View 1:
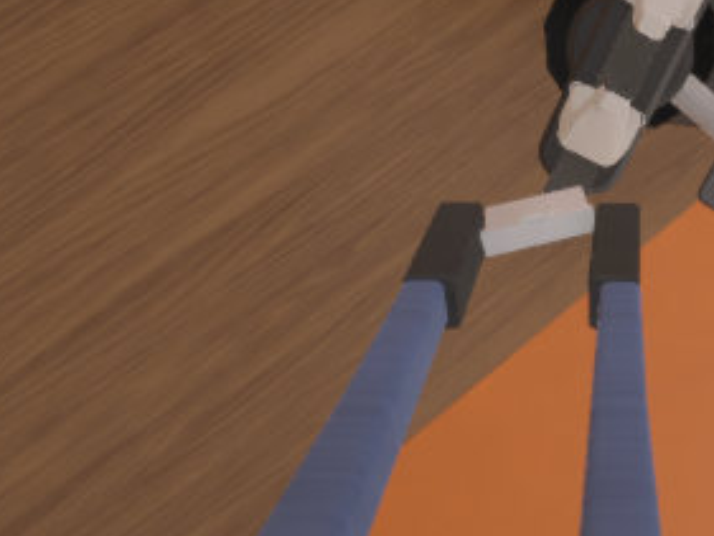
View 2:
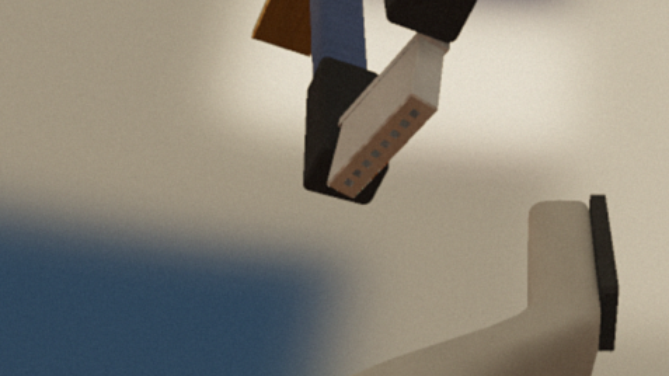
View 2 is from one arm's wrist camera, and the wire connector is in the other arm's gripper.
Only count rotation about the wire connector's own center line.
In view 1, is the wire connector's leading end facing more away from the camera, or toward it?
away
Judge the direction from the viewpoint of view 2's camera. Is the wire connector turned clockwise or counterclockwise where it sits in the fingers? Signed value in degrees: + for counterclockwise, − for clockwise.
-11
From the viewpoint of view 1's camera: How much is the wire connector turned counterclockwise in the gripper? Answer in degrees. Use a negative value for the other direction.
11
